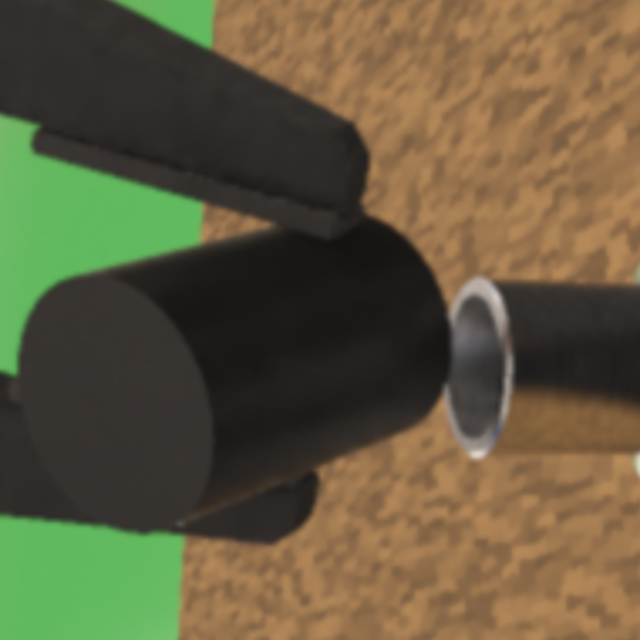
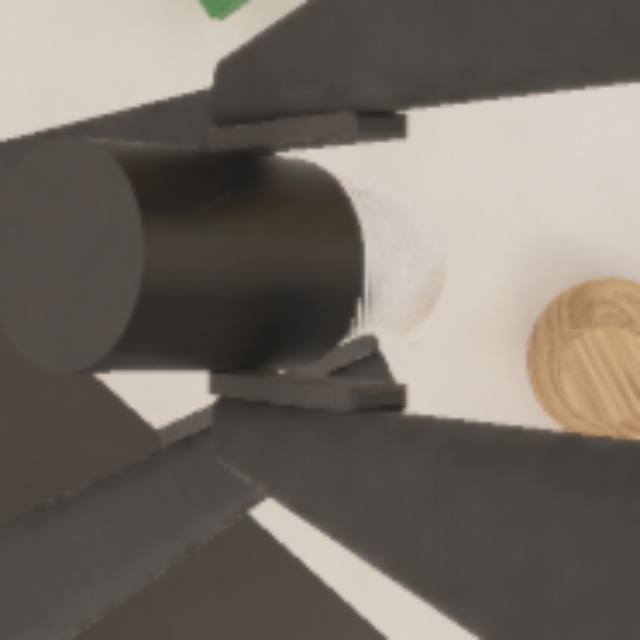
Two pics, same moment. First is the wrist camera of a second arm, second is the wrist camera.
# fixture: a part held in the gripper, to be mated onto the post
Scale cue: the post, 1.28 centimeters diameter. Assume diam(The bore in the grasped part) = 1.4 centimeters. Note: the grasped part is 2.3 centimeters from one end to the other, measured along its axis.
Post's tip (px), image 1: (473, 367)
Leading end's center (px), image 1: (363, 323)
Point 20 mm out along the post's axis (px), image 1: (187, 364)
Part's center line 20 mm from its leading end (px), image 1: (153, 392)
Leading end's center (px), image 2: (288, 263)
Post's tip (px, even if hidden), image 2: (221, 261)
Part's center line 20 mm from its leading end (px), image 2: (99, 255)
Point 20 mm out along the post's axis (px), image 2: (161, 259)
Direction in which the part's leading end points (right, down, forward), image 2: [0.67, 0.03, 0.75]
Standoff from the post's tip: 6.1 mm
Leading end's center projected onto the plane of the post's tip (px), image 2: (302, 264)
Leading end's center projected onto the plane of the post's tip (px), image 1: (443, 325)

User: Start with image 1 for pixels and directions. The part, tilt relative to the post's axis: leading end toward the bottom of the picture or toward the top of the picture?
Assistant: Up

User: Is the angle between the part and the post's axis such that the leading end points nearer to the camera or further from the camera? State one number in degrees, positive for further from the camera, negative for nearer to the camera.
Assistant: 29.8

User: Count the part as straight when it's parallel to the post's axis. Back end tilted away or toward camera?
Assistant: toward

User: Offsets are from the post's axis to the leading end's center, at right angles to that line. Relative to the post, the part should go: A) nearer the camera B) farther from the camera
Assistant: A
